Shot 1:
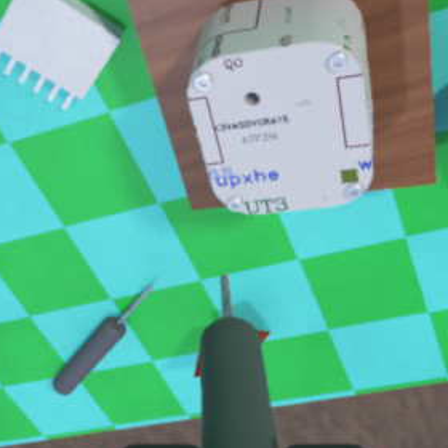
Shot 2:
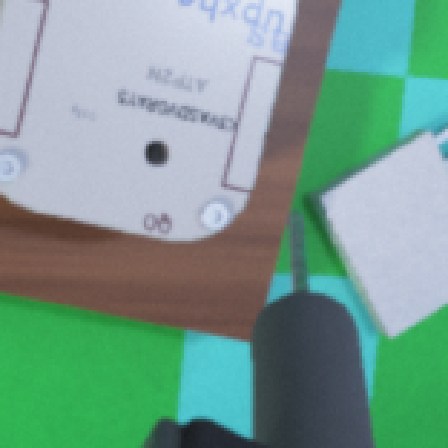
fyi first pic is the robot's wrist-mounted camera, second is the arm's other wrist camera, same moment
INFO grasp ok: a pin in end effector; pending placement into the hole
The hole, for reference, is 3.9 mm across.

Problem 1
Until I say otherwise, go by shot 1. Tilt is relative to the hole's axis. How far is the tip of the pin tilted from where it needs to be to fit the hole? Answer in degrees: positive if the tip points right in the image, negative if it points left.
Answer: -5.3°
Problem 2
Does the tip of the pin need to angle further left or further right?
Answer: Further right
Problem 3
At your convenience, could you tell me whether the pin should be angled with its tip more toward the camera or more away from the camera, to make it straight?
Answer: Toward
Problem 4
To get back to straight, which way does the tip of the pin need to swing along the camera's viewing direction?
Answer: Toward the camera
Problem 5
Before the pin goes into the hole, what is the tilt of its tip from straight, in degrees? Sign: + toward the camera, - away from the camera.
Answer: -22.9°
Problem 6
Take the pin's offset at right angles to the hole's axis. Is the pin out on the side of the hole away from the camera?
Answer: No
